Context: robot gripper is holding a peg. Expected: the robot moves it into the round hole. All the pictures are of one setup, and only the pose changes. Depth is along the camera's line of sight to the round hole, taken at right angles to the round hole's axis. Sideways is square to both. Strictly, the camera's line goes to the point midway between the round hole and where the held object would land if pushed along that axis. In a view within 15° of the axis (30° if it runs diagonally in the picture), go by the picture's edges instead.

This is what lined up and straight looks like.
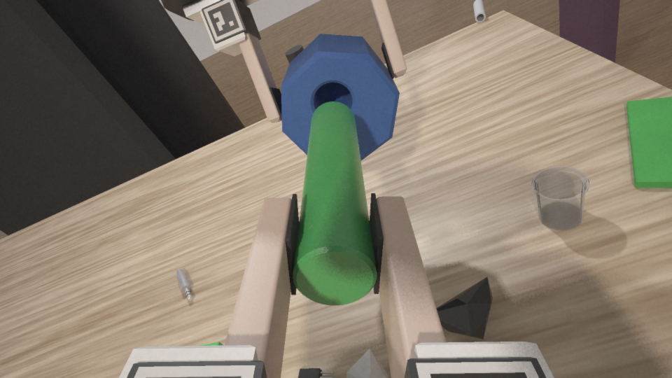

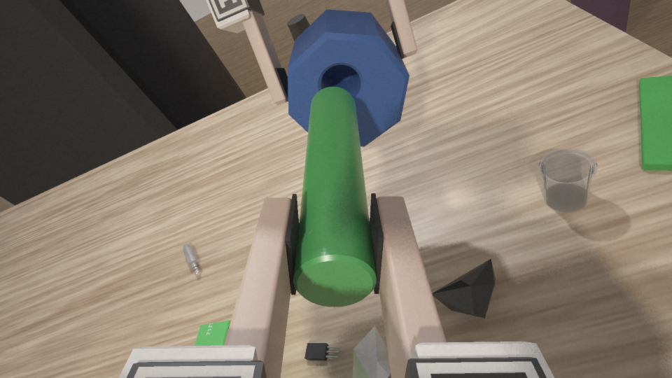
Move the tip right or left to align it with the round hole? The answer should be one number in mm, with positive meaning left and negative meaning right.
-3.6
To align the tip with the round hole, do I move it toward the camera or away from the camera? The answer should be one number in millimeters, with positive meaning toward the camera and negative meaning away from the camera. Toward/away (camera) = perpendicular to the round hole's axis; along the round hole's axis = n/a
-0.8
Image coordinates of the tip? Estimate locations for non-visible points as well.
[333, 107]
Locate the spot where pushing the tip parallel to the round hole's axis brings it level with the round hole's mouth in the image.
[332, 84]

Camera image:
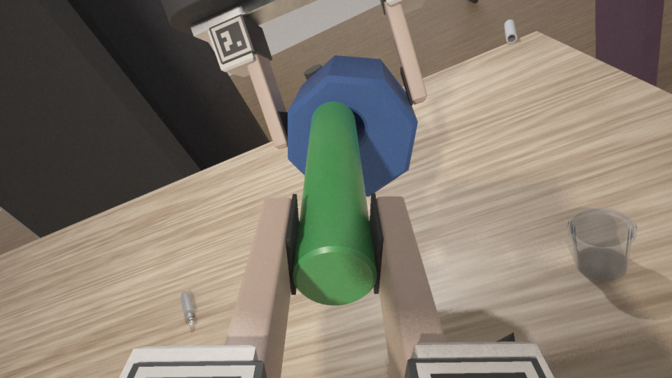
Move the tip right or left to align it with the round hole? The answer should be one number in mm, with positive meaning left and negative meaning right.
-4.8
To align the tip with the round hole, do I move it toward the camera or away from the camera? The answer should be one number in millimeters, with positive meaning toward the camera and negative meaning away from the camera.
-4.0
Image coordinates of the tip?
[333, 122]
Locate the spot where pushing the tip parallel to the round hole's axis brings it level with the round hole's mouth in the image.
[333, 120]

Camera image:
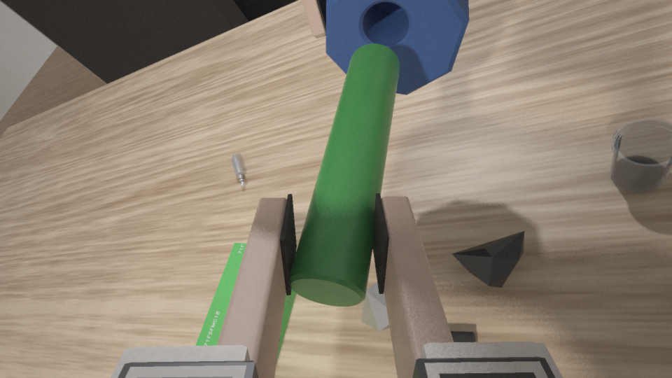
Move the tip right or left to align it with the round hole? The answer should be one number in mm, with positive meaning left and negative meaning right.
-0.8
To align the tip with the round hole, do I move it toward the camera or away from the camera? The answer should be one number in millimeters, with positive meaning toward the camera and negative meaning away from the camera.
+1.9
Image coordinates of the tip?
[375, 64]
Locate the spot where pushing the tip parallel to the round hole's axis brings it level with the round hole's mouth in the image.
[382, 31]

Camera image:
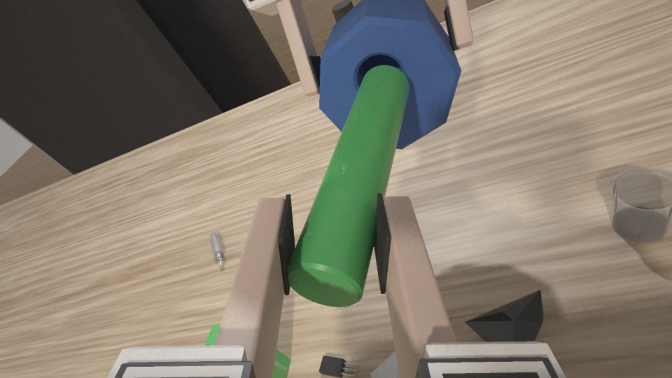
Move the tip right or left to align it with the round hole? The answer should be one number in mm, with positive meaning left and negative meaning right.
+2.5
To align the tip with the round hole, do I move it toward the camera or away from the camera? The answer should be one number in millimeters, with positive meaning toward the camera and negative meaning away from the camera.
-0.4
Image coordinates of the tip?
[385, 86]
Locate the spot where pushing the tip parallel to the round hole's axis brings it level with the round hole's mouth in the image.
[385, 78]

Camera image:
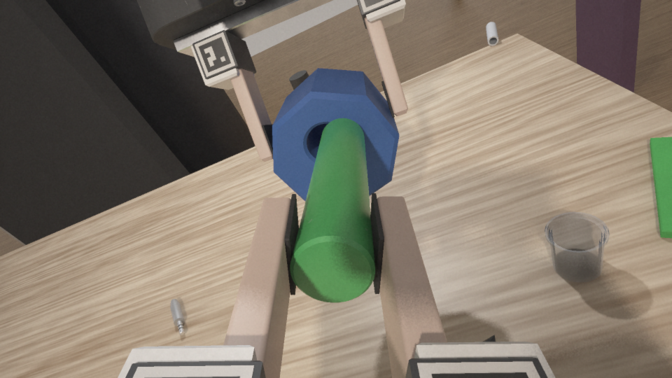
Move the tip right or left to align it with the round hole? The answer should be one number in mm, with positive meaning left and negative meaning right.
+6.5
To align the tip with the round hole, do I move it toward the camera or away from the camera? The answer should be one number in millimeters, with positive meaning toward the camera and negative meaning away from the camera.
-4.5
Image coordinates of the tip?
[342, 138]
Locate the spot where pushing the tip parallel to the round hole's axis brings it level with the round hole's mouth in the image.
[343, 136]

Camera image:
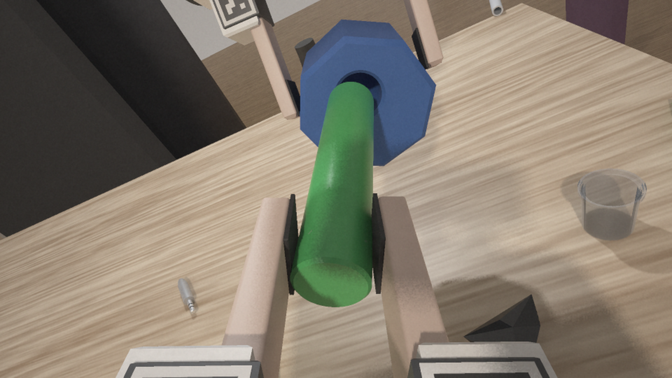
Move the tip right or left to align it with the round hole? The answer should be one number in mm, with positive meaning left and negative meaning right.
-3.8
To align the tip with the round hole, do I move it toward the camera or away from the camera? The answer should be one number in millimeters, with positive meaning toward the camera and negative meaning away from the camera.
+0.4
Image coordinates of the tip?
[351, 102]
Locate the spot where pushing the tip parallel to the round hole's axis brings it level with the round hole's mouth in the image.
[350, 99]

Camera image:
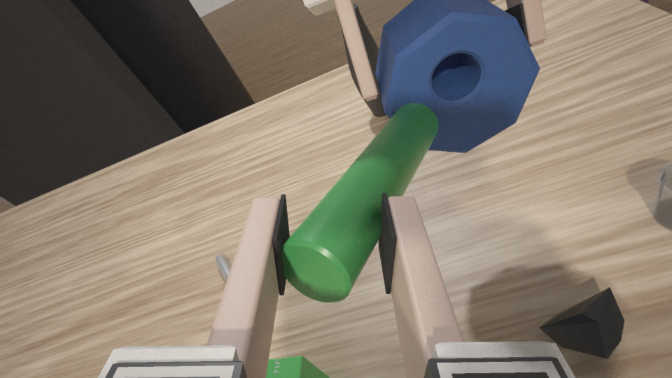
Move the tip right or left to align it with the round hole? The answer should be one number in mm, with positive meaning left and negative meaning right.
-20.8
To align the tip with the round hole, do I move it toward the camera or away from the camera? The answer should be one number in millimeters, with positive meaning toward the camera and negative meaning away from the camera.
+6.3
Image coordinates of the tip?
[415, 124]
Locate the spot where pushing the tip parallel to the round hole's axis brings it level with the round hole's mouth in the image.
[414, 119]
